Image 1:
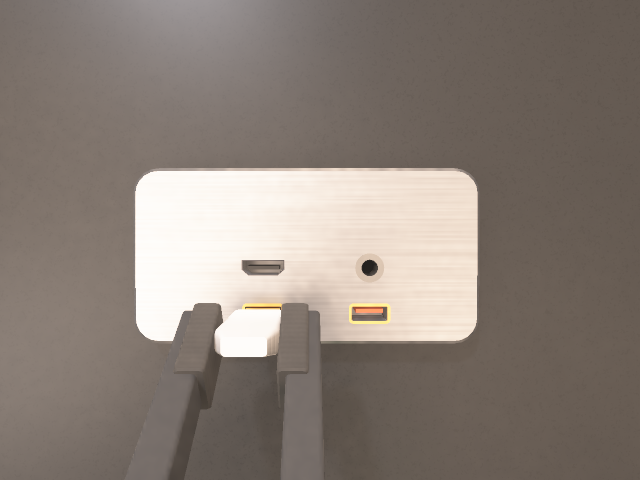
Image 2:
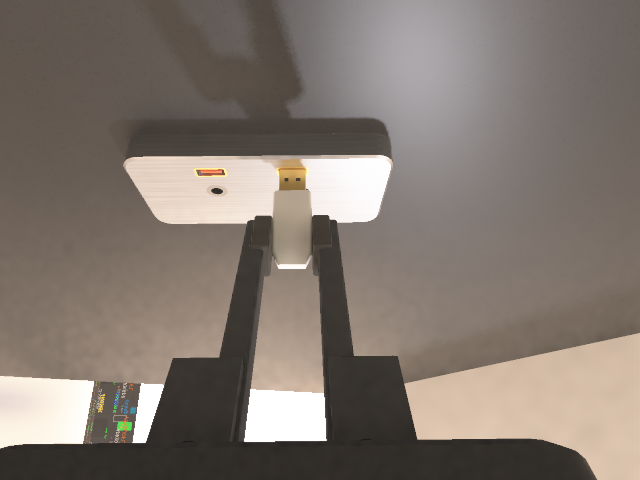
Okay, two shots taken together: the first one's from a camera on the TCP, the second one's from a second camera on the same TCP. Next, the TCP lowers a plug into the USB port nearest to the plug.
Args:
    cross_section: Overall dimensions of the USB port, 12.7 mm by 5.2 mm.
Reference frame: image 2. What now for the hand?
It's lined up and straight, so slide it straight in.
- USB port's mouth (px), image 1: (263, 313)
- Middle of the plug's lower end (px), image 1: (262, 314)
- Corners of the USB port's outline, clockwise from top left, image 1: (244, 306), (281, 306), (281, 320), (245, 320)
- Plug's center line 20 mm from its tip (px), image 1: (256, 325)
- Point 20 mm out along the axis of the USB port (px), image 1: (256, 324)
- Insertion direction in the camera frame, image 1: [0.00, -0.01, 1.00]
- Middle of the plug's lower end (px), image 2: (292, 171)
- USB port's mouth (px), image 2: (292, 171)
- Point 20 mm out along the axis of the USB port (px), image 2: (292, 209)
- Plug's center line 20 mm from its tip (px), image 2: (292, 209)
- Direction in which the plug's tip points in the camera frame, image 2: [-0.01, -0.90, 0.43]
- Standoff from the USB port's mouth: 0.2 mm
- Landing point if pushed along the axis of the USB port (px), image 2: (292, 171)
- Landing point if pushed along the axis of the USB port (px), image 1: (263, 314)
